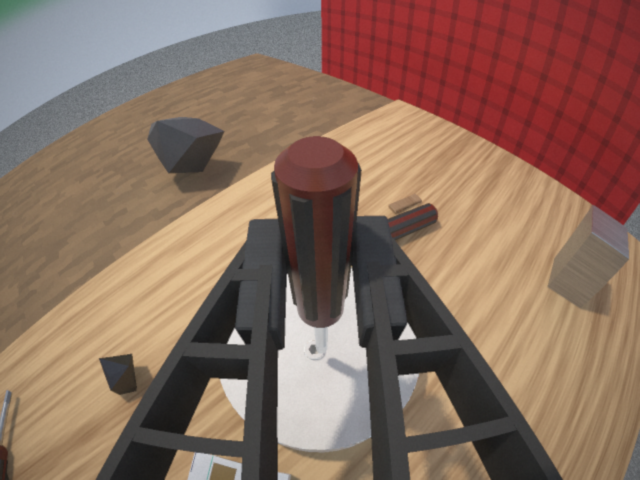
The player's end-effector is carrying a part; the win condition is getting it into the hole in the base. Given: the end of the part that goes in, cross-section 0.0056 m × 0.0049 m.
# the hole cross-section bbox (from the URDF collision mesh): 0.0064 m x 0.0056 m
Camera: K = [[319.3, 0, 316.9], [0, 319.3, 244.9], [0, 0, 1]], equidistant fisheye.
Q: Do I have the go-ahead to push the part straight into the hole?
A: Not yet. Tilt the part's rear end 2° away from the viewer, pivoting on its tip. Shift the part 4 mm to the left and 4 mm away from the viewer. Then guide it straight in.
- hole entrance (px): [314, 349]
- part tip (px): [321, 349]
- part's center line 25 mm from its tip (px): [321, 329]
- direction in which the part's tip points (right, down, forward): [0.02, 0.61, 0.79]
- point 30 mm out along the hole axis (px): [313, 324]
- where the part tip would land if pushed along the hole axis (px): [321, 356]
